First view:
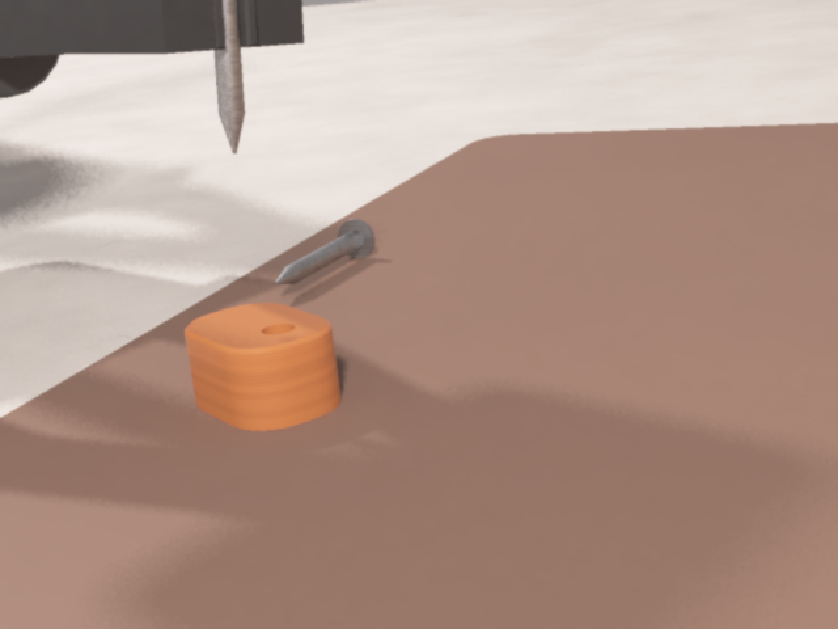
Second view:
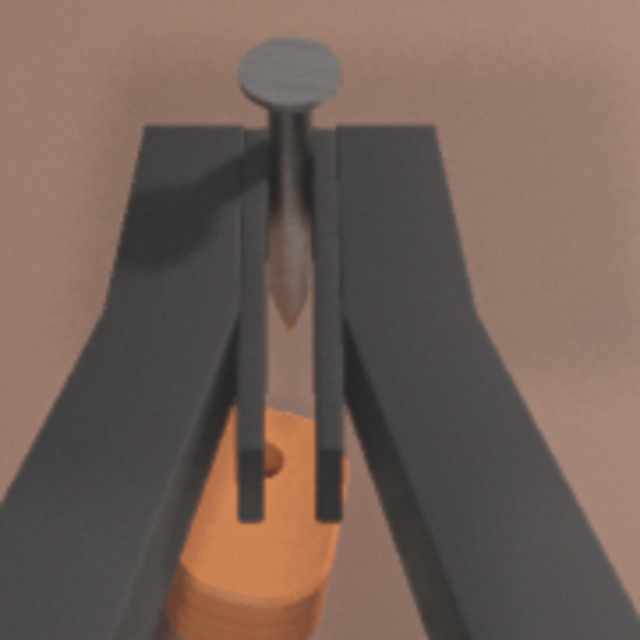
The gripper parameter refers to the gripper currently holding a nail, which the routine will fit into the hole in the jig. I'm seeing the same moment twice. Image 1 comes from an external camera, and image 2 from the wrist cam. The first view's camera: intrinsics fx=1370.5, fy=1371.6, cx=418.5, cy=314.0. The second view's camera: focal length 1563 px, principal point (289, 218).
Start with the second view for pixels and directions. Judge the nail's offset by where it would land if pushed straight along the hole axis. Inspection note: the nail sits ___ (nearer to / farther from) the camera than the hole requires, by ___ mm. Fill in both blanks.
Nearer to, 4 mm

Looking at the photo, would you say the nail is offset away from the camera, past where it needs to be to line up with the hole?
No

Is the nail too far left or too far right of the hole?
right

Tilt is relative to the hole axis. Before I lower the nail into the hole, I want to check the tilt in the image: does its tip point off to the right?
Yes

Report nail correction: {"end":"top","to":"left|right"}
{"end":"top","to":"right"}

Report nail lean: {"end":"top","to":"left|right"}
{"end":"top","to":"left"}
